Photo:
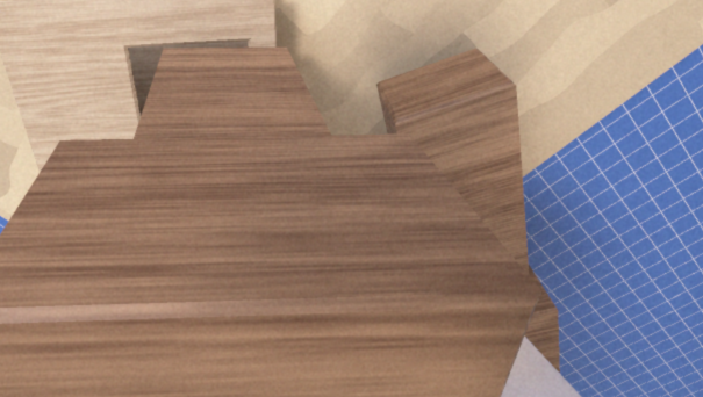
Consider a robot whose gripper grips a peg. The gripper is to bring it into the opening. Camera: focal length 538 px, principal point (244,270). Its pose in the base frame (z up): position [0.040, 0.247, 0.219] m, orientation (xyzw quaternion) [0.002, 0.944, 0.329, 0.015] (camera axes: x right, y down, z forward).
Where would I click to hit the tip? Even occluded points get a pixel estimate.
(226,107)
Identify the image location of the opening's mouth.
(194,104)
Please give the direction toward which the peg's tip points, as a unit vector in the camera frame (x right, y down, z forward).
[-0.05, -0.57, 0.82]
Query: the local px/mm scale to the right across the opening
2.9
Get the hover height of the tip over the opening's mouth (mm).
8 mm
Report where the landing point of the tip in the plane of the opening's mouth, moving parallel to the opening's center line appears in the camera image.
(227,98)
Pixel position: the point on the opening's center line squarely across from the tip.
(191,113)
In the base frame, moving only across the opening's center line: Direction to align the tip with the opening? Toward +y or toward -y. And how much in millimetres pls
+y, 2 mm
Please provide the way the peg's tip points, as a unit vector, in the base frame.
[0.08, 0.07, -0.99]
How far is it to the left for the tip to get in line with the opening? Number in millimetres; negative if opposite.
11
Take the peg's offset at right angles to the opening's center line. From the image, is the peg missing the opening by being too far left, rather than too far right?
No
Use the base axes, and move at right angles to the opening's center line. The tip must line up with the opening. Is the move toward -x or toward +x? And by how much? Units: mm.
+x, 12 mm
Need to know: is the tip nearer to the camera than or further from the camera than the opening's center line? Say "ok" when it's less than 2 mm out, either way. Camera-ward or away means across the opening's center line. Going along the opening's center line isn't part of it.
Nearer
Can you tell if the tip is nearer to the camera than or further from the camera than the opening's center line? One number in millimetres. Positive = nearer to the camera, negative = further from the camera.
5
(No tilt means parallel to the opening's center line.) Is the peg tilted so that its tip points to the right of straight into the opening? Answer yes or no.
no
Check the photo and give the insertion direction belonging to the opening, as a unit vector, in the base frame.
[0.00, 0.00, -1.00]
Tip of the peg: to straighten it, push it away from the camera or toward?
Toward
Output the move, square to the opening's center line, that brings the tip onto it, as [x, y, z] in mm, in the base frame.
[11.7, 2.0, 0.0]
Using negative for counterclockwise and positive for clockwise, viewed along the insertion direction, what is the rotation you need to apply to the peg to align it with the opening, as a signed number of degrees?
-3°
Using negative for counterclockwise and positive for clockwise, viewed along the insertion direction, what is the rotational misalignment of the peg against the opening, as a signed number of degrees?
+3°
